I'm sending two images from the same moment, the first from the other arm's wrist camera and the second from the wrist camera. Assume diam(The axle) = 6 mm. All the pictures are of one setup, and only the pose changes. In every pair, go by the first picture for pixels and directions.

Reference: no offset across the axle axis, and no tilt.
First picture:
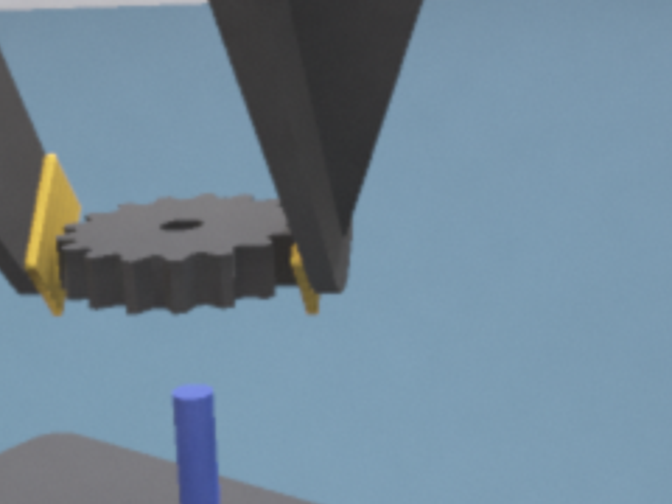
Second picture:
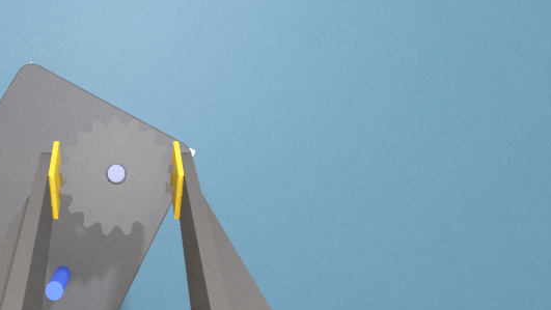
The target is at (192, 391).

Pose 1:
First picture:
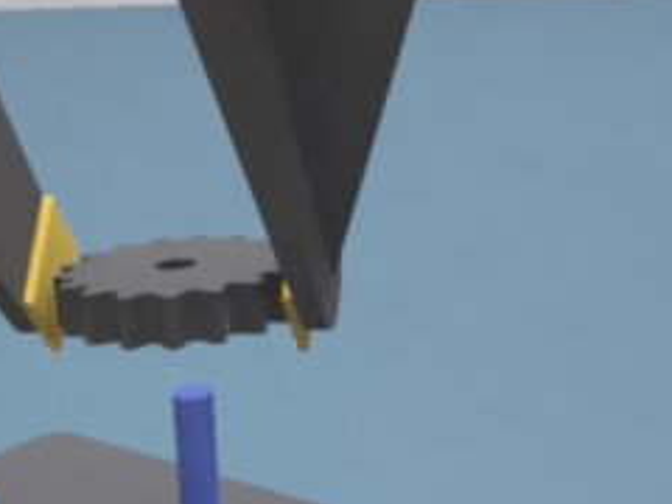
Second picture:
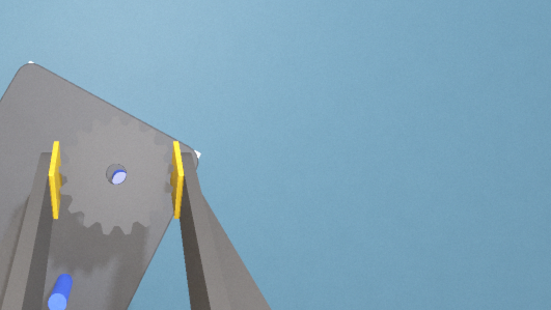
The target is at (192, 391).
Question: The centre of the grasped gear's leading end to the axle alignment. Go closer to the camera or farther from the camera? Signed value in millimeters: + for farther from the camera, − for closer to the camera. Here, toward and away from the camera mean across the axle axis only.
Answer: -3
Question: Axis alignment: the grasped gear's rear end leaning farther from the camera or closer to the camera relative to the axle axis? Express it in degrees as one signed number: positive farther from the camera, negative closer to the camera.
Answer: 2
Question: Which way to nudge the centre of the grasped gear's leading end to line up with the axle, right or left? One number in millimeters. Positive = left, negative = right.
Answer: -1
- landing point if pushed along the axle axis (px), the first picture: (184, 384)

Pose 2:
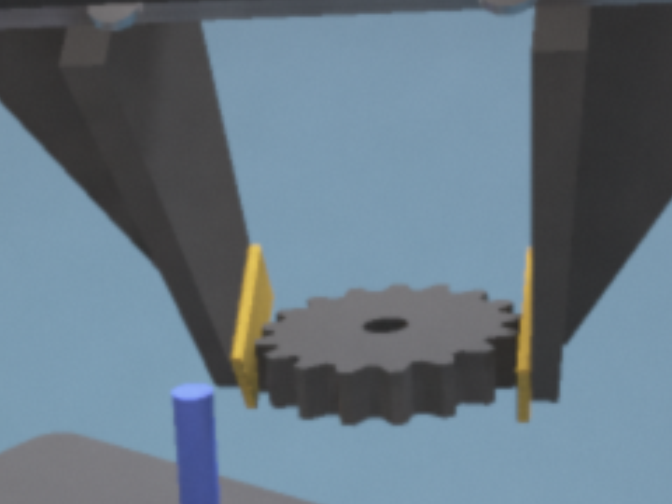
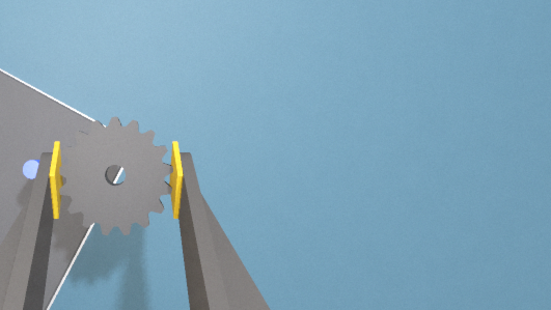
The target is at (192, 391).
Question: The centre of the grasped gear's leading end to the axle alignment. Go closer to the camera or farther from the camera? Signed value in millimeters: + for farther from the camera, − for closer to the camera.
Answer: 6
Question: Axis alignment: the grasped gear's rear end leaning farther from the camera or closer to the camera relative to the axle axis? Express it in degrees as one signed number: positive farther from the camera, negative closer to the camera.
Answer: -1
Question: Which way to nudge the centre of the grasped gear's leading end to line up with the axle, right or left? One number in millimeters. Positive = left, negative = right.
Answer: 27
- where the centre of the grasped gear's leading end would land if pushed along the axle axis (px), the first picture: (388, 397)

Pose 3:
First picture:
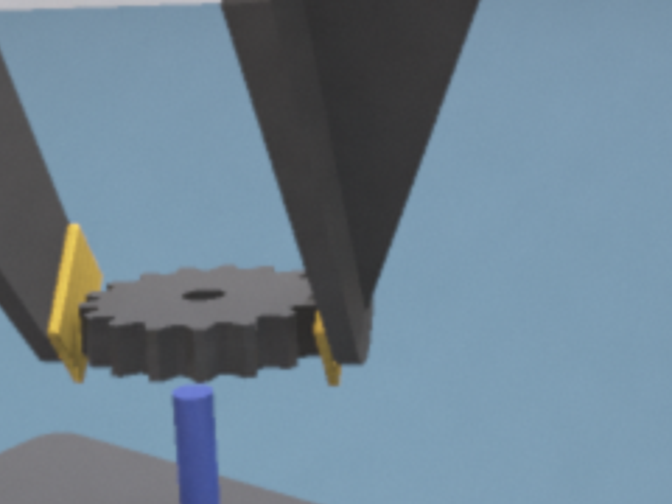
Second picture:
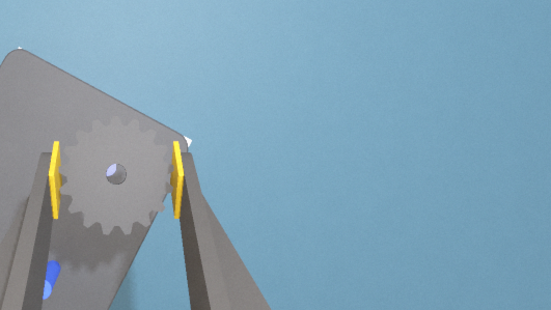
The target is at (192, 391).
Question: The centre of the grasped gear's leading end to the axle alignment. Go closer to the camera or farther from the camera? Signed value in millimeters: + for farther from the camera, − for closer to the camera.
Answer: 3
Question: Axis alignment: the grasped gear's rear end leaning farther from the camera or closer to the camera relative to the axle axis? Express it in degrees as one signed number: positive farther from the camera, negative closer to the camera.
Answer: 3
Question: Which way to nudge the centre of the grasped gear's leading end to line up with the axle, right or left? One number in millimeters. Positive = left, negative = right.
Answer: 2
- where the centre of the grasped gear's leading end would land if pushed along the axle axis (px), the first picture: (209, 396)

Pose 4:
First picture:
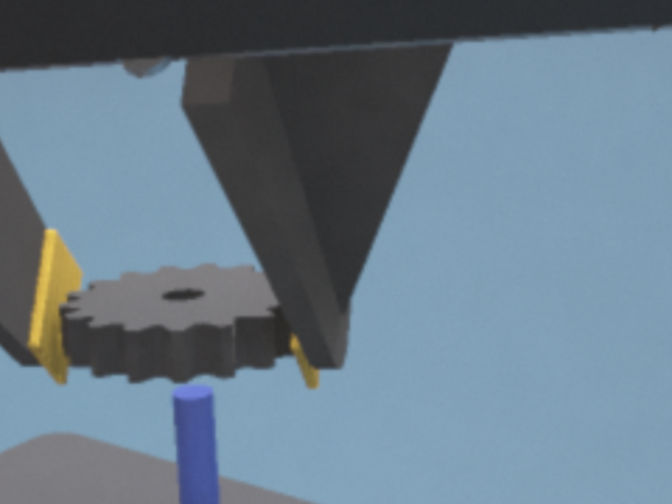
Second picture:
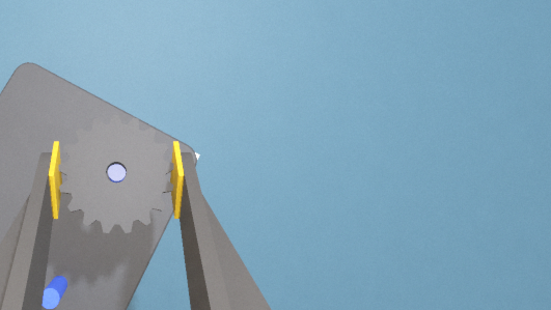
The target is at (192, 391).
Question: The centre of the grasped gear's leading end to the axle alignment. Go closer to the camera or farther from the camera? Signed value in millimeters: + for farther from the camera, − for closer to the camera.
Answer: 1
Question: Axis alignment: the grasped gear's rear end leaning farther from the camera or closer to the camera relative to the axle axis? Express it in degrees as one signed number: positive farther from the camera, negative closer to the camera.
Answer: 2
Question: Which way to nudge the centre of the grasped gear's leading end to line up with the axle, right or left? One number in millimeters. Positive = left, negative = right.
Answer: 0
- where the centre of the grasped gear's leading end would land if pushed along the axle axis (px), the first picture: (189, 394)
